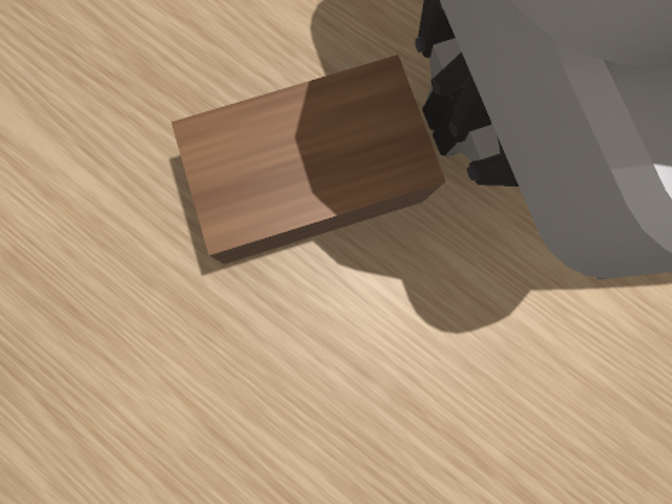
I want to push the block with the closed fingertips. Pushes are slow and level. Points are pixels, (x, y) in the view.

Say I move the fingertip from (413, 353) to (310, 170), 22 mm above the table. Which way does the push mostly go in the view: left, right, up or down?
up

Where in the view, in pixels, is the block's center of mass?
(306, 165)

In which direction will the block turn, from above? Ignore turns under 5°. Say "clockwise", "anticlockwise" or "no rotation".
no rotation
